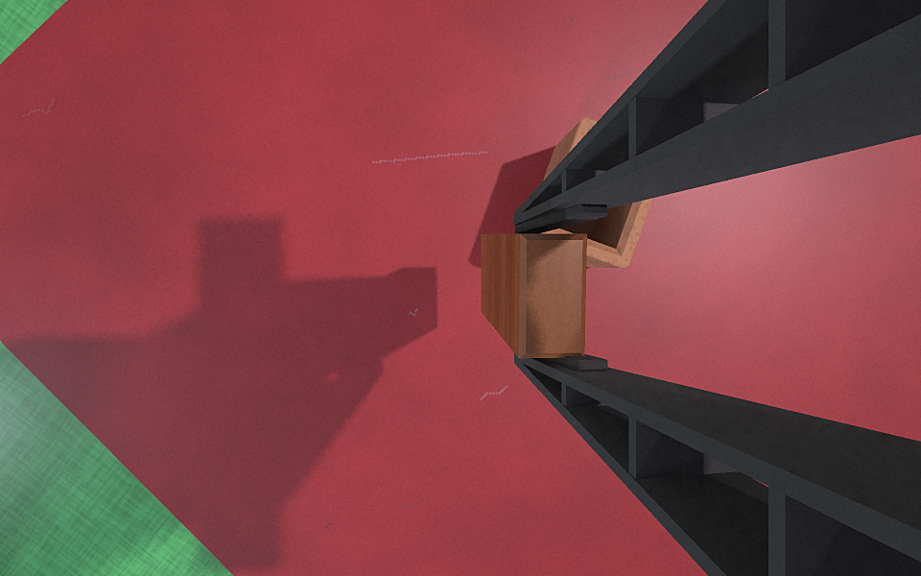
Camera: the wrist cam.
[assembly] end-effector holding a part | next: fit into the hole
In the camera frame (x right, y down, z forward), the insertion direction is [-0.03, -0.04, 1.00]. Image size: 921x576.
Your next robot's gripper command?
Tilt the part's tail end 2° left and 3° up in the image, pivoting on its tip. Twist it 20° clockwise, as seen from its tail end. Move the part 28 mm right and 21 mm up in the image. Then guide it straight in.
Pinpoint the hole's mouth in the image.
x=605, y=192
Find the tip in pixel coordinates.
x=501, y=272
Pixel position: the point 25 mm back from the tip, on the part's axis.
x=517, y=280
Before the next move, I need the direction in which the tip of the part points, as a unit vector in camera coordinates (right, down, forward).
[-0.07, -0.09, 0.99]
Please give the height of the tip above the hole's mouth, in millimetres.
7
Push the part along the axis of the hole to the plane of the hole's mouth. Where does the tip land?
x=498, y=272
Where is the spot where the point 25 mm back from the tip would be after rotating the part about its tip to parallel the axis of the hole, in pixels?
x=512, y=274
